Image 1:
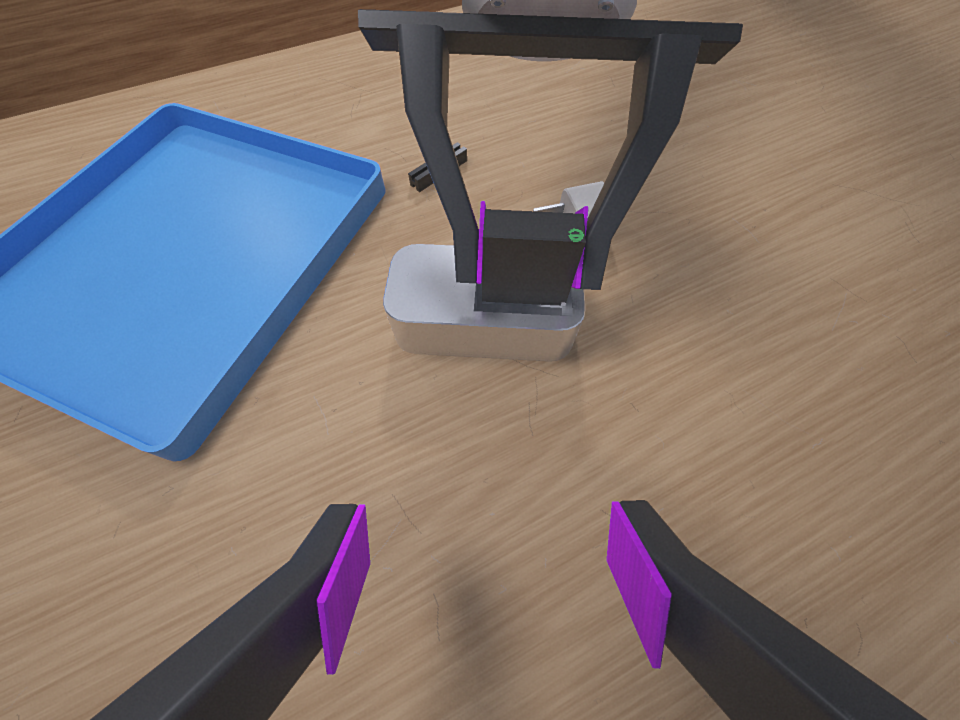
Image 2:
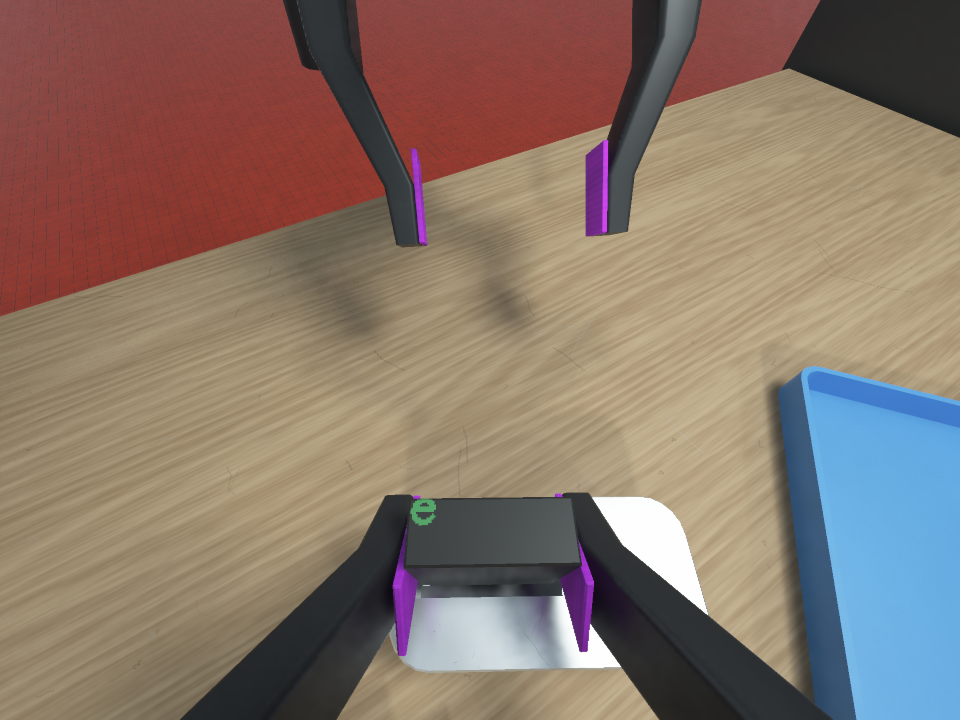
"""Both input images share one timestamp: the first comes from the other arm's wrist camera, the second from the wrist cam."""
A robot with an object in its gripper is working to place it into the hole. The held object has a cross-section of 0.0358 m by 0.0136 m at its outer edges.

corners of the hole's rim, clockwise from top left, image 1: (476, 273), (570, 278), (572, 316), (473, 311)
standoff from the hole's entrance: 1.4 mm

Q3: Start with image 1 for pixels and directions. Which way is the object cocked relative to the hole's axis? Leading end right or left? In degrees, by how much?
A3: left, 0.3°
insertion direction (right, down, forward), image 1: [0.00, 0.46, 0.89]
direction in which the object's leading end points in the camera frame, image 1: [0.00, 0.46, 0.89]
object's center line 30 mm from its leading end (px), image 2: (490, 538)
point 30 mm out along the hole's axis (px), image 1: (530, 247)
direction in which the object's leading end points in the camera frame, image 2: [-0.01, 0.56, 0.83]
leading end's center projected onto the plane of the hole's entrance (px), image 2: (486, 558)
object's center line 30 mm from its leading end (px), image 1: (531, 243)
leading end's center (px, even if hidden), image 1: (523, 291)
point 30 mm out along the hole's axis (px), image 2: (490, 537)
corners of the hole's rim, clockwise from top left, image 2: (416, 521), (554, 519), (562, 595), (411, 598)

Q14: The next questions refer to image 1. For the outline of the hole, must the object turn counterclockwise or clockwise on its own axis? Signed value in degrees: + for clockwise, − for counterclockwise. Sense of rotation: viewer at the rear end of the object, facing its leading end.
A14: 0.0
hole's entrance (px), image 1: (523, 294)

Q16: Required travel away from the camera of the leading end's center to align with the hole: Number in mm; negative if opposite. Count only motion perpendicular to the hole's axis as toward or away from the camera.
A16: -0.5

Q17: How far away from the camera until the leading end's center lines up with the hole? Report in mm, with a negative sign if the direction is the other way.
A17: -0.5
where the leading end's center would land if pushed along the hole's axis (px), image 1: (523, 293)
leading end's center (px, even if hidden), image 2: (486, 558)
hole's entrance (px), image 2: (486, 557)

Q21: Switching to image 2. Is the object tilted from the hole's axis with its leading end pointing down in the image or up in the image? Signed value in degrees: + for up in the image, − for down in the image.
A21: 0.0
